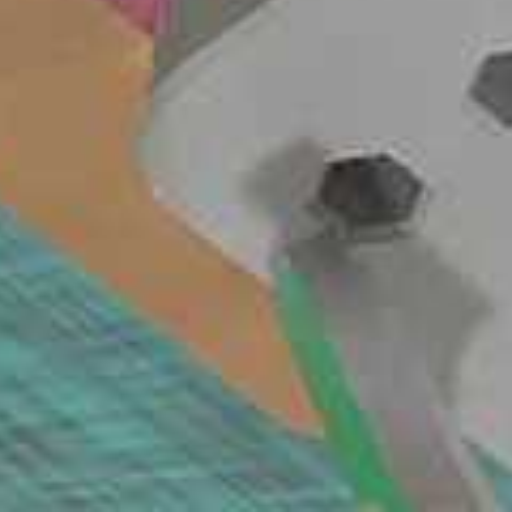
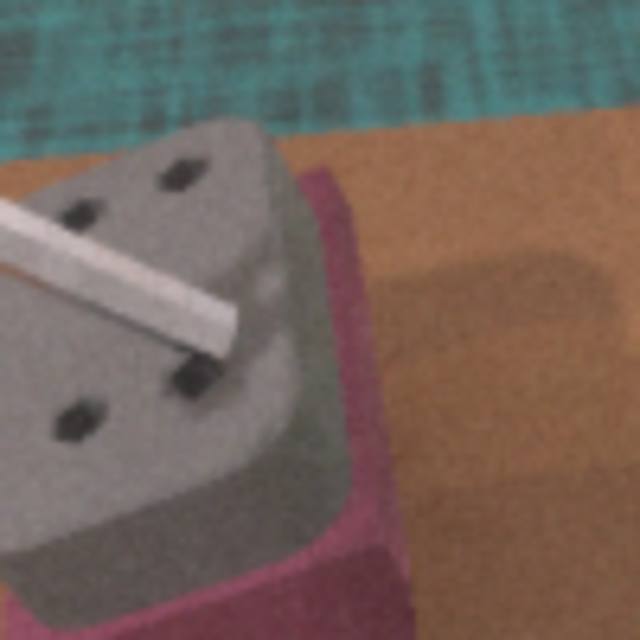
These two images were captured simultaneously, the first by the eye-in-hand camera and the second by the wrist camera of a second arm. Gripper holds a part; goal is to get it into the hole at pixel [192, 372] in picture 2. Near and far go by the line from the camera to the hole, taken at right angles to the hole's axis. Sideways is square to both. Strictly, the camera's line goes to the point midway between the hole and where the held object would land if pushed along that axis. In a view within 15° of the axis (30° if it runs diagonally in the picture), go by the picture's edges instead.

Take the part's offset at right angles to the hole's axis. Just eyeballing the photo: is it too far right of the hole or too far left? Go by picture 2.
It's too far right.
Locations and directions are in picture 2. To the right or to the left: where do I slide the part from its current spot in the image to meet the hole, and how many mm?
To the left, 6 mm
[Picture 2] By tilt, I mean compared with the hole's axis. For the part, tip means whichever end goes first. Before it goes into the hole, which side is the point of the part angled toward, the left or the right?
It's angled toward the right.
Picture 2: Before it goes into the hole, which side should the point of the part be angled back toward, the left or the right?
It should be angled back toward the left.
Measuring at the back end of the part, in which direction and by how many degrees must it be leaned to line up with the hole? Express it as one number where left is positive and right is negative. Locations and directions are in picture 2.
-29°
